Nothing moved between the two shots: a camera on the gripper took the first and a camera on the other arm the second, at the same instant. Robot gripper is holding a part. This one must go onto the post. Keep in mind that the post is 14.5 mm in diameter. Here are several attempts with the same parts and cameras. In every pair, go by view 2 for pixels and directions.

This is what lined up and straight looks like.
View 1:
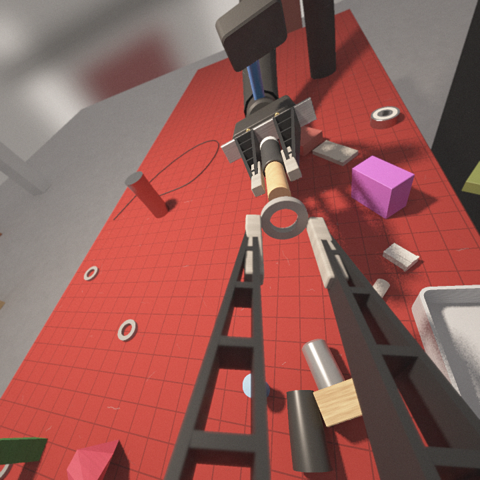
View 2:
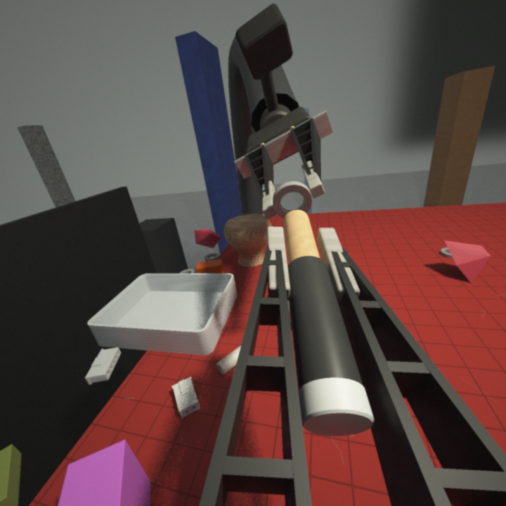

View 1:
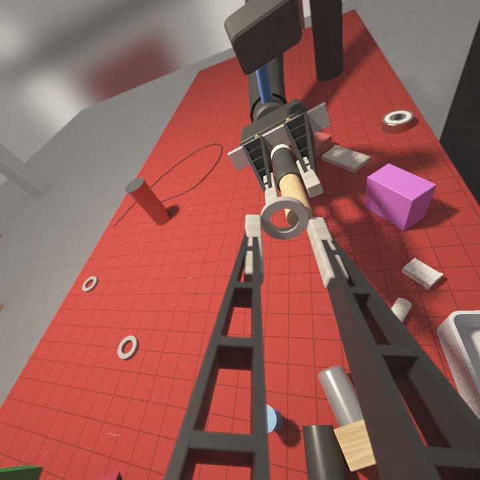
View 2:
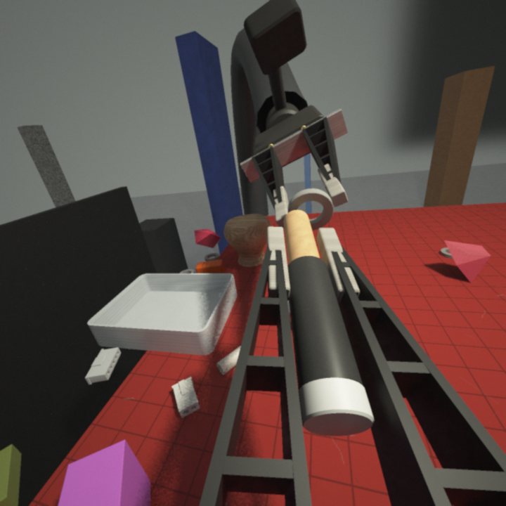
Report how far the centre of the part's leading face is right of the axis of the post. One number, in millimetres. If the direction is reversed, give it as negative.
8.9
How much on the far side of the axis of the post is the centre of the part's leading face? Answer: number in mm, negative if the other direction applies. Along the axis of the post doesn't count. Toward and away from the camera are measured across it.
-1.9
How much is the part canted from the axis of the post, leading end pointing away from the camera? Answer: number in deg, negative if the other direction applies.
1
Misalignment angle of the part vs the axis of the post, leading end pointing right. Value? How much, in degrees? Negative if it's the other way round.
-5
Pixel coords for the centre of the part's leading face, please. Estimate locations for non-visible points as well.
(310, 212)
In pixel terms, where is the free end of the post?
(296, 220)

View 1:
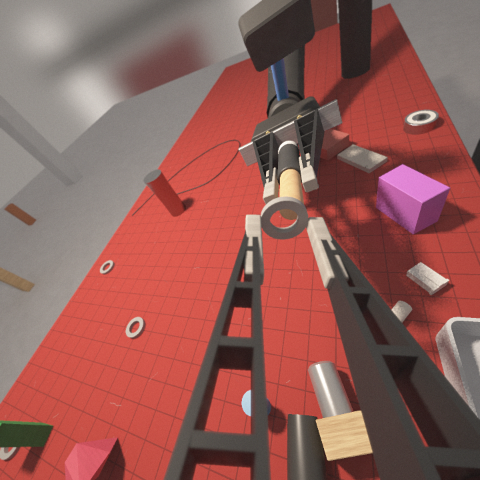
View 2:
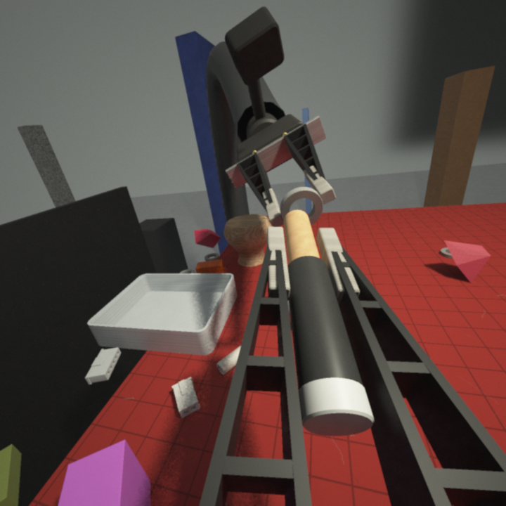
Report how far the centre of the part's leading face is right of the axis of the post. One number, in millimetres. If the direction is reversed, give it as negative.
4.8
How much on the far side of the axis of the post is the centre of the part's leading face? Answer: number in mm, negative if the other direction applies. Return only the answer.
-1.0
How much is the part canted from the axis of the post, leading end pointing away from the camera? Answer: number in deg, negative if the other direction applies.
-1
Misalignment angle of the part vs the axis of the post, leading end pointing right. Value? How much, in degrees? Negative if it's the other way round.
6
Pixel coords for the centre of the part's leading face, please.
(302, 210)
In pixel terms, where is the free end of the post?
(296, 220)

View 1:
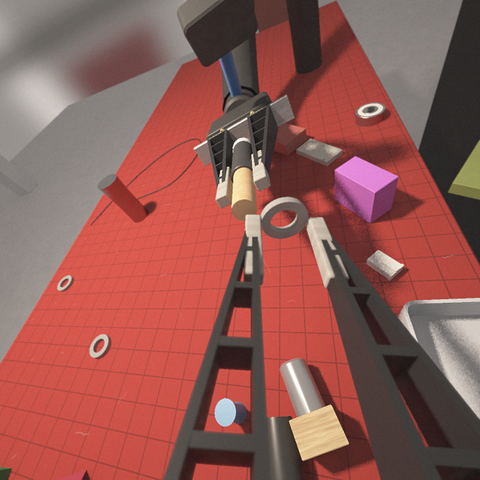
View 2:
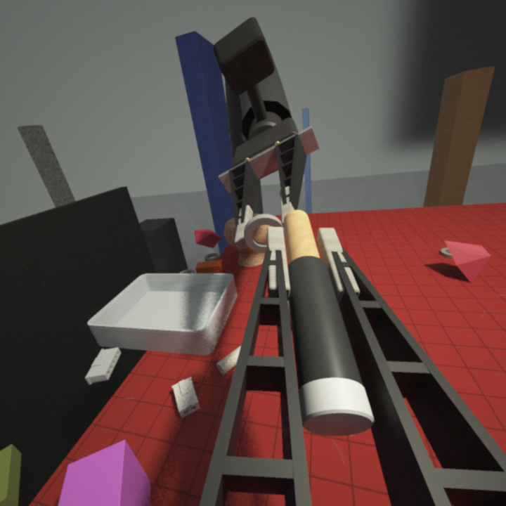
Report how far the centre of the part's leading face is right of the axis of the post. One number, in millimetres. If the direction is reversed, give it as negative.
-19.7
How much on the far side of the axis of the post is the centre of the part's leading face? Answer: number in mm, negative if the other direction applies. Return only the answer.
9.5
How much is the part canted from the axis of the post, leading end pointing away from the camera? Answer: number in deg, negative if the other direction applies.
-5
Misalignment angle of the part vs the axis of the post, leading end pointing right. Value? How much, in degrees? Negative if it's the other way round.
5
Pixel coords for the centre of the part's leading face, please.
(264, 236)
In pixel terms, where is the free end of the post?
(296, 220)
